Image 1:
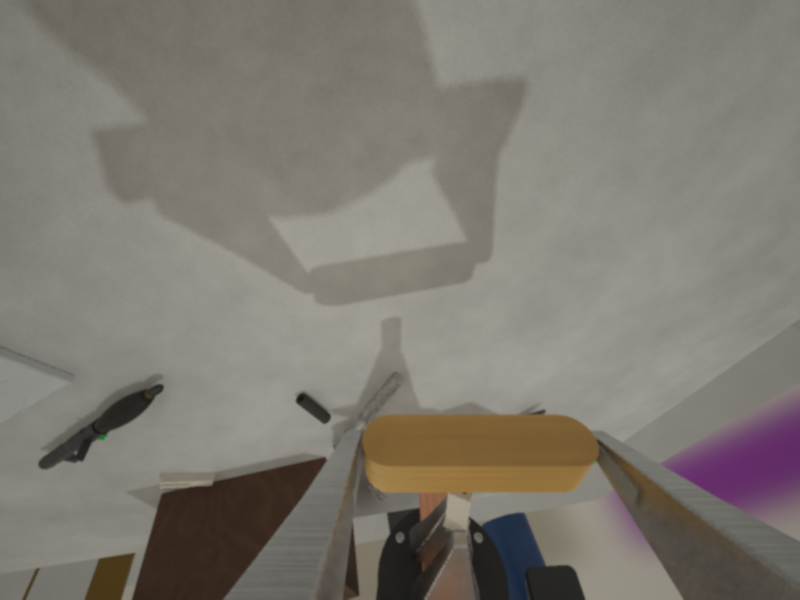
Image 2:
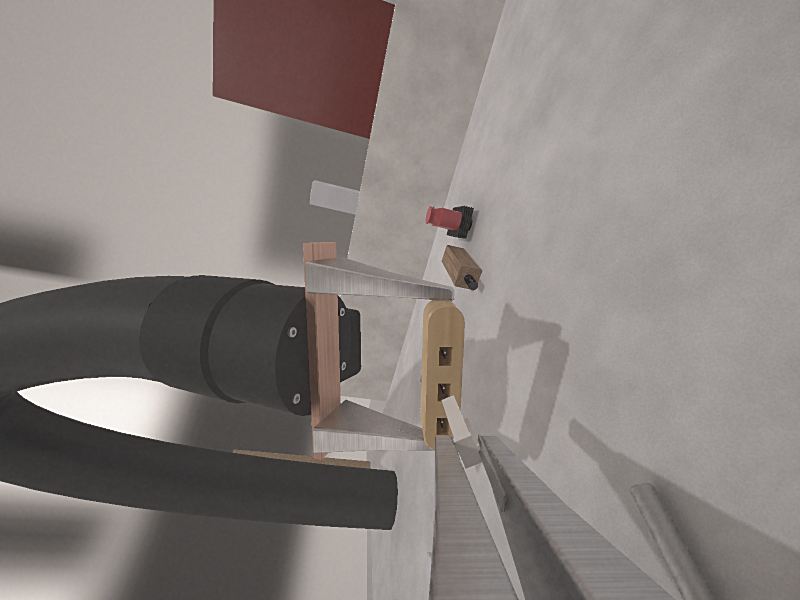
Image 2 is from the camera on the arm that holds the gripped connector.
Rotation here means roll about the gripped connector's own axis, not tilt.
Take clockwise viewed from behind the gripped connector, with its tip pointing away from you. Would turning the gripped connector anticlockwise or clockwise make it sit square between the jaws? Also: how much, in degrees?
clockwise, 24 deg
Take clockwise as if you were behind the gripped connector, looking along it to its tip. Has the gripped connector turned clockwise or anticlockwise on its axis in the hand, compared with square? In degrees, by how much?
anticlockwise, 24 deg
